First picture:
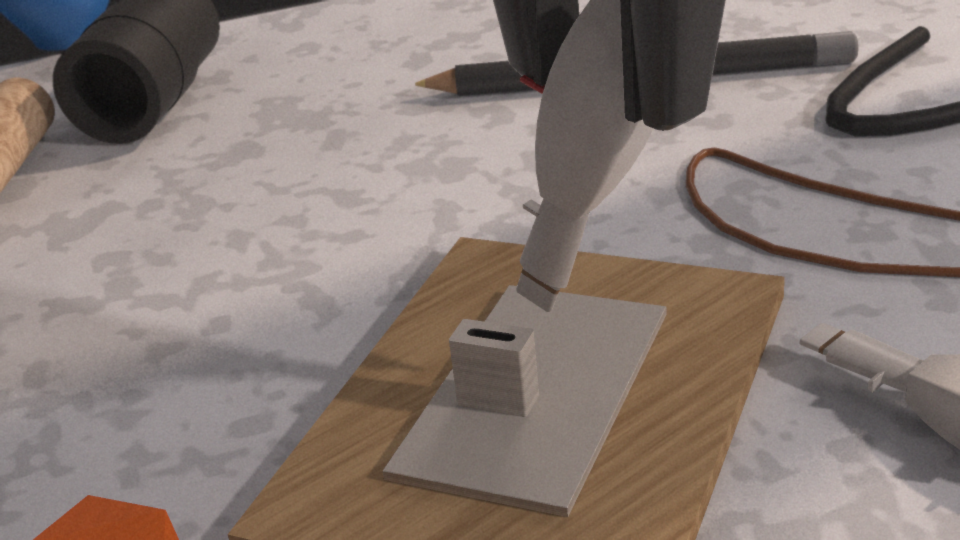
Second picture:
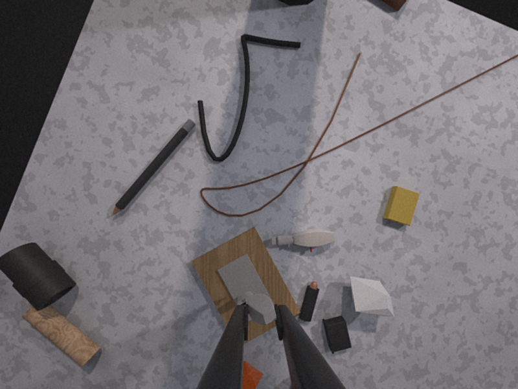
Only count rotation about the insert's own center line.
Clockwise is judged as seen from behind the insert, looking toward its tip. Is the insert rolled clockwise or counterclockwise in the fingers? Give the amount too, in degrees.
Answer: counterclockwise, 17 degrees

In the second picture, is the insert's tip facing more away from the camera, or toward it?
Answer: away

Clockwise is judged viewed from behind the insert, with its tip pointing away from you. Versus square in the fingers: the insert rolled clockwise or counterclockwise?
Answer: counterclockwise

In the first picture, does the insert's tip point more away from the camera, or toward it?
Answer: away

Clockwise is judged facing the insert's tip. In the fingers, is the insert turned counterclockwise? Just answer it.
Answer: no
